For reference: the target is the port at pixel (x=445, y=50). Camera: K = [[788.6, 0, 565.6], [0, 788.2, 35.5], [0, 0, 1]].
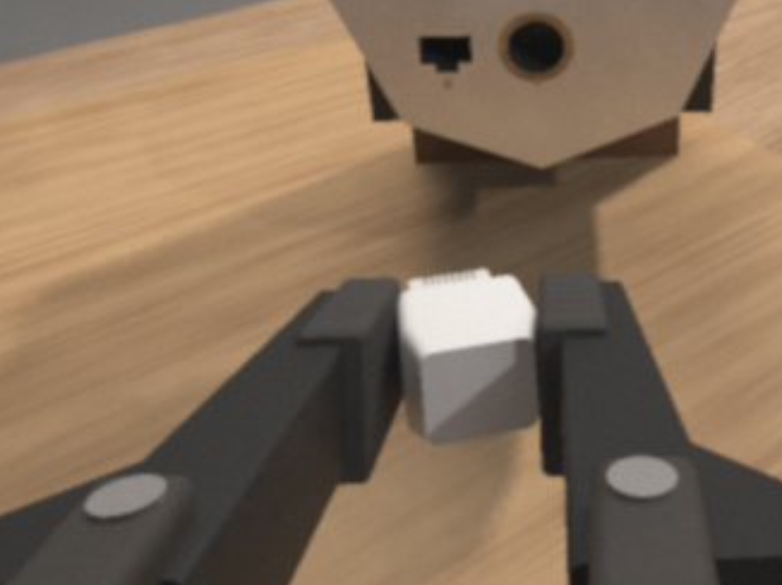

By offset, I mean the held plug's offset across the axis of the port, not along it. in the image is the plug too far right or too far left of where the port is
too far right
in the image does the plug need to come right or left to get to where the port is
left
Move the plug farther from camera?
No
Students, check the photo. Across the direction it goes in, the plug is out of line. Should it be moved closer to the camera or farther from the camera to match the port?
Closer
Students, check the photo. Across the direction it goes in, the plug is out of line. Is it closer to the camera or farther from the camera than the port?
Farther
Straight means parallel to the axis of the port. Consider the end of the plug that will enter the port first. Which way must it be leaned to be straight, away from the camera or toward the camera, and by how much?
Toward the camera, 26°
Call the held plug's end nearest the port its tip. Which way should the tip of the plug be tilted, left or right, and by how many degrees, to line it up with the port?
Right, 7 degrees
